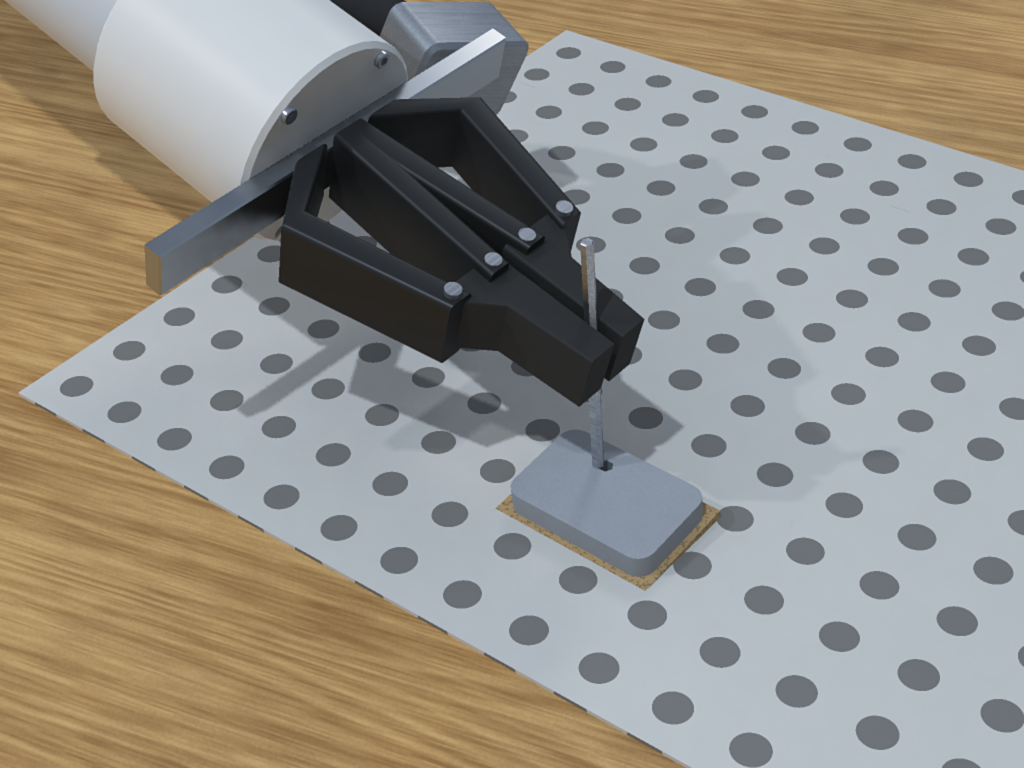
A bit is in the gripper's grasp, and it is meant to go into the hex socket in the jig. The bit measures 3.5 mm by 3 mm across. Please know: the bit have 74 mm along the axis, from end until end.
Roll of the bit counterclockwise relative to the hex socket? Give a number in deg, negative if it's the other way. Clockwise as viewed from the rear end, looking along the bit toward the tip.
-1

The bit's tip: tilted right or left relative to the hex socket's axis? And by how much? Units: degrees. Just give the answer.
1° left

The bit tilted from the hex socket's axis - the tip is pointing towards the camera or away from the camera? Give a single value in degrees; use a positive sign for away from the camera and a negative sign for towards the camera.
-2

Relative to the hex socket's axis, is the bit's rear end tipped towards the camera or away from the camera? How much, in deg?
2° away
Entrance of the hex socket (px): (605,466)
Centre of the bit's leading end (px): (598,464)
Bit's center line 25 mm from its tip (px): (594,395)
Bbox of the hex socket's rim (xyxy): [598, 460, 613, 471]
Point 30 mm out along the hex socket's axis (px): (600,384)
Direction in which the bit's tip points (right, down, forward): [0.07, 0.75, 0.65]

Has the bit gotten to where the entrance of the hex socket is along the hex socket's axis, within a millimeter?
Yes
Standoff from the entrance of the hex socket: 0.2 mm
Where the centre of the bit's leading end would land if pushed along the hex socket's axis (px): (598,465)
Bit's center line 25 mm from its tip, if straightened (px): (593,397)
